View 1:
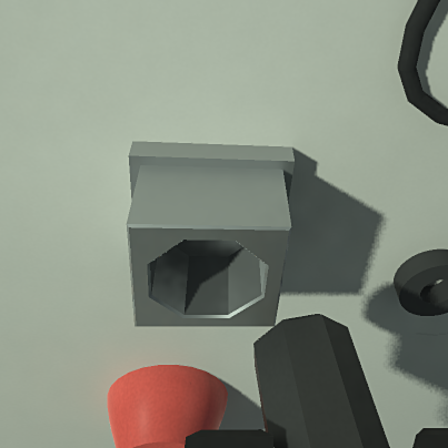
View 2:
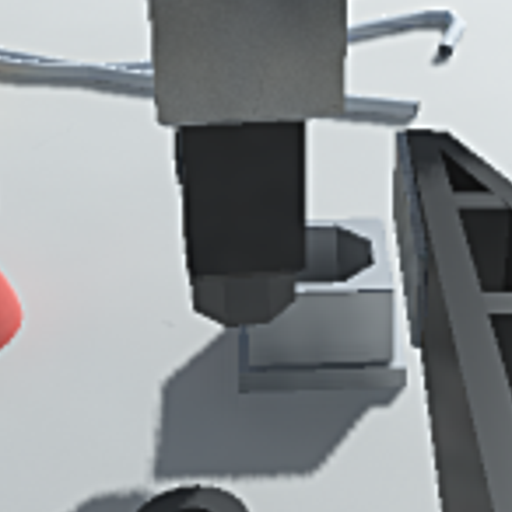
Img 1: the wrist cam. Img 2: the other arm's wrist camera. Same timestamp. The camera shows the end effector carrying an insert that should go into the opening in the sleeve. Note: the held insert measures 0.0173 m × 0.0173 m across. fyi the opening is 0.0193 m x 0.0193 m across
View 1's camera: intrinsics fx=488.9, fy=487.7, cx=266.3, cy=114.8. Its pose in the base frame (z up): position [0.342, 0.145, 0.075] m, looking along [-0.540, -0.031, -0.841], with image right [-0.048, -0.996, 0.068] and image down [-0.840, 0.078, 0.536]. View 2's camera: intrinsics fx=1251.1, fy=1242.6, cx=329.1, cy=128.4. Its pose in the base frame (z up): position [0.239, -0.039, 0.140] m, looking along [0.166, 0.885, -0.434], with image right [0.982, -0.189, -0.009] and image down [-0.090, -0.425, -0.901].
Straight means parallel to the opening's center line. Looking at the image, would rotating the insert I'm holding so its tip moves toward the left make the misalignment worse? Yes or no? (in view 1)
Yes
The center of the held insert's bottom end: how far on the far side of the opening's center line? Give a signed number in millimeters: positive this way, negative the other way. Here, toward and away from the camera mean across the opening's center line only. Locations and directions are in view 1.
15.3
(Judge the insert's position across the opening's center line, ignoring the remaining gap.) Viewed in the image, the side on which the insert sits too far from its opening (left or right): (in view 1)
Right
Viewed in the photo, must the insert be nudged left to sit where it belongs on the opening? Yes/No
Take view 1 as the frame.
Yes
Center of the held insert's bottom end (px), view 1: (299, 341)
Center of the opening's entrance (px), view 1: (207, 281)
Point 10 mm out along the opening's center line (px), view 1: (205, 334)
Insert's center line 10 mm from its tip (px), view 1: (313, 396)
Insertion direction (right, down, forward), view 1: [-0.07, -0.54, 0.84]
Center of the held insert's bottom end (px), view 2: (243, 296)
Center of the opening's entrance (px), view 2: (318, 253)
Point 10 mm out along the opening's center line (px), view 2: (317, 206)
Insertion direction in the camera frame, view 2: [0.01, 0.90, 0.43]
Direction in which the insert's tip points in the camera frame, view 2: [0.00, 0.85, 0.53]
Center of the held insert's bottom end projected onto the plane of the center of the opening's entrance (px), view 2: (243, 309)
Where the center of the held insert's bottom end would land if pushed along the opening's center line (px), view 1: (297, 328)
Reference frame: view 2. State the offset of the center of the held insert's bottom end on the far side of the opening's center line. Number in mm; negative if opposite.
-17.3
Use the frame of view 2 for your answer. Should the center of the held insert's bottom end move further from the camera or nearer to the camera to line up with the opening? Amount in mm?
17.3 mm further
